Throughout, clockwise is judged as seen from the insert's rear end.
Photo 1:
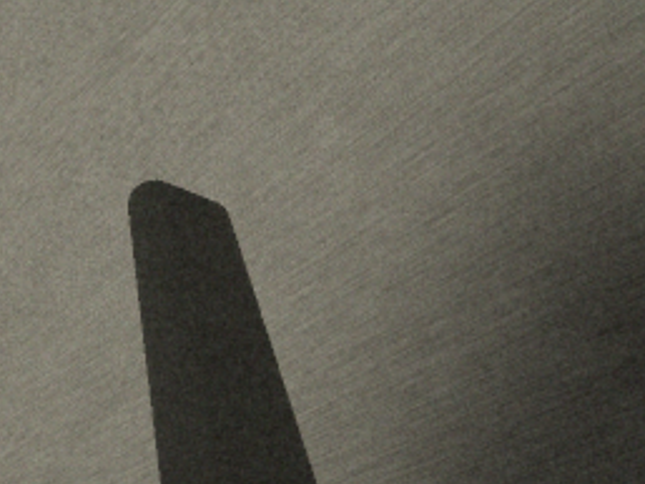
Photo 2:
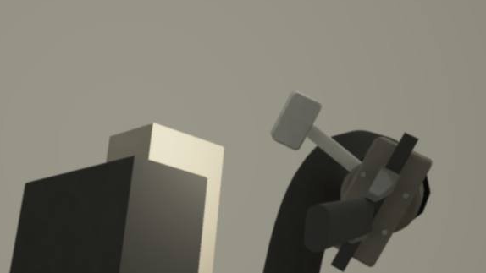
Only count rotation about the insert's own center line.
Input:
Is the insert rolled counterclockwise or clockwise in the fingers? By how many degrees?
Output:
clockwise, 23°

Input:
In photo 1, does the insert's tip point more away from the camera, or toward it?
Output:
away

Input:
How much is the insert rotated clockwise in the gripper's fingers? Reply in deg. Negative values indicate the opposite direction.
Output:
23
